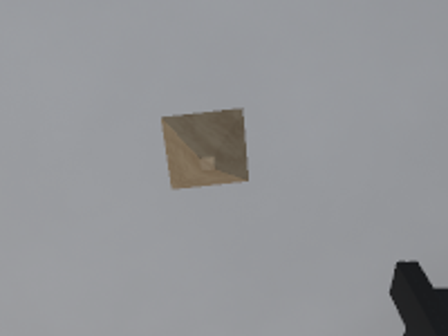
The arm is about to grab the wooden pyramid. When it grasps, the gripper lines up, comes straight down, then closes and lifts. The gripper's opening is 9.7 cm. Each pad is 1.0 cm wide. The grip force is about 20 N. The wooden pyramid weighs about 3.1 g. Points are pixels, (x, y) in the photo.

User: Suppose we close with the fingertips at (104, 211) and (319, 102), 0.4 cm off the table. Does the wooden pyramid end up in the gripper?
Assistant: No
